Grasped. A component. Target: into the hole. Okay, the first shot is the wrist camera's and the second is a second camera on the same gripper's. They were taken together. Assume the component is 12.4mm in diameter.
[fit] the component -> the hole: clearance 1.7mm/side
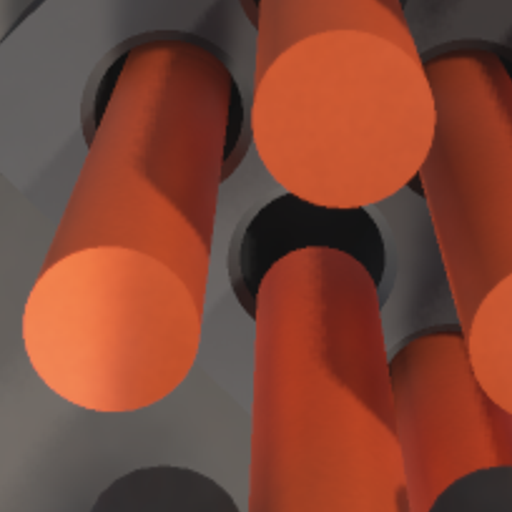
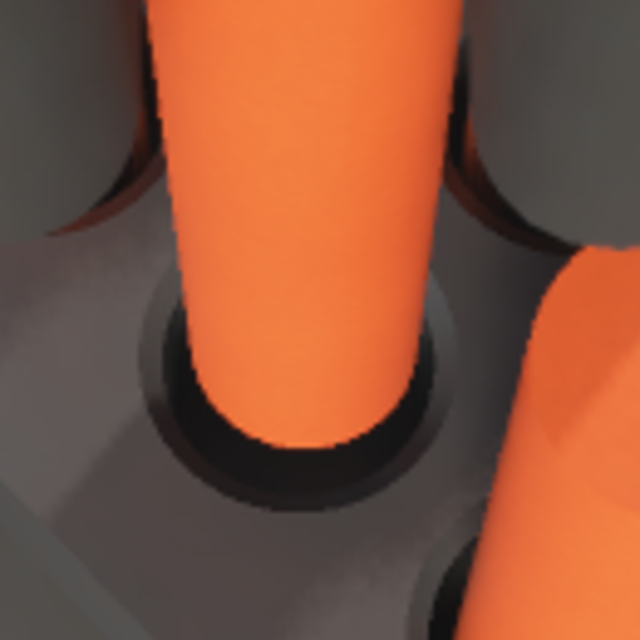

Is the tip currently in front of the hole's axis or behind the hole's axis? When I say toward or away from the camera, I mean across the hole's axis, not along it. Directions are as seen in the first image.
Behind

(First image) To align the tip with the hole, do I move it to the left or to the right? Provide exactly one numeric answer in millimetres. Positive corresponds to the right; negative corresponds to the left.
-0.3

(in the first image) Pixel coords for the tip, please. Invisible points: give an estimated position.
[317, 304]

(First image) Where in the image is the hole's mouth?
[312, 262]

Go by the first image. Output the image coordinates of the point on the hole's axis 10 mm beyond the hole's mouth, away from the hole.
[314, 294]

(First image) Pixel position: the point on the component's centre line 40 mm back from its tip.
[326, 475]

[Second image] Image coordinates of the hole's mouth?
[298, 357]

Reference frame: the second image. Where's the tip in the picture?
[304, 337]

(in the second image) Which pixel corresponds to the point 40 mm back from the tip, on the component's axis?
[304, 103]

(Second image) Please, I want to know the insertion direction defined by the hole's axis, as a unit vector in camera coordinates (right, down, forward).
[-0.08, 0.19, 0.98]

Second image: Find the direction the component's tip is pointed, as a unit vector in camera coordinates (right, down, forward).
[-0.08, 0.19, 0.98]

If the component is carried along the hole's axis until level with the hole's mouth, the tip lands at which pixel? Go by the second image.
[304, 379]

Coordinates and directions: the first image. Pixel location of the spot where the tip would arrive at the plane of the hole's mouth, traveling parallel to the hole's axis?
[315, 273]
